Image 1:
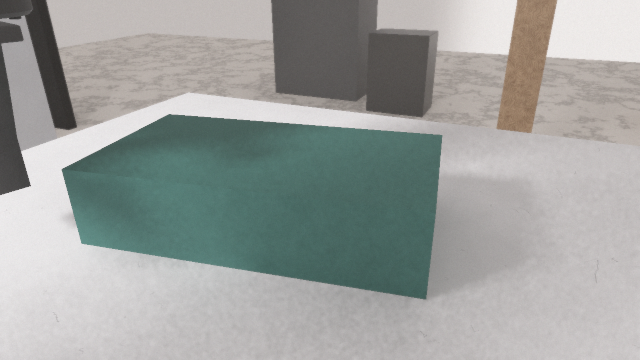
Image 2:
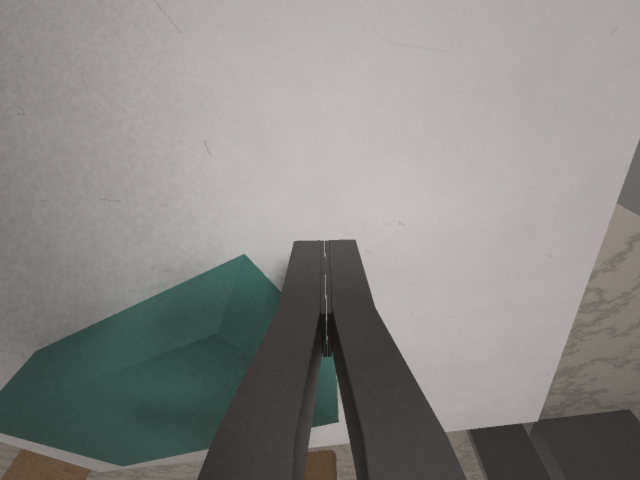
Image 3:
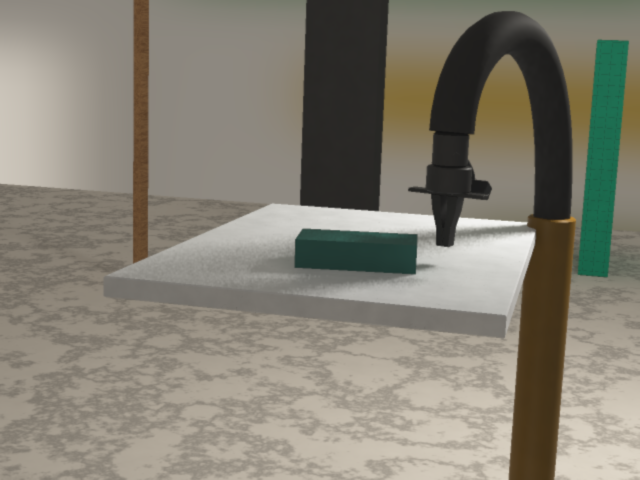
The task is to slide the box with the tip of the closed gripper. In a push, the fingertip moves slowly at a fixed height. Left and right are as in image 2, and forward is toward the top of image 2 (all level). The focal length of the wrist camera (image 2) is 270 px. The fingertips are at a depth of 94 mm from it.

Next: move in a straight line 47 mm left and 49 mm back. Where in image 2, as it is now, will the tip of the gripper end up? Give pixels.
(222, 341)

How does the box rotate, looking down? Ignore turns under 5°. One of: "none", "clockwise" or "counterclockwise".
none

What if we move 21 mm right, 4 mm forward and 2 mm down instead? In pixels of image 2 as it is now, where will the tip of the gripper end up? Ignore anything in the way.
(384, 251)

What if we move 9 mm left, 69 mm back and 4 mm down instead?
(306, 356)
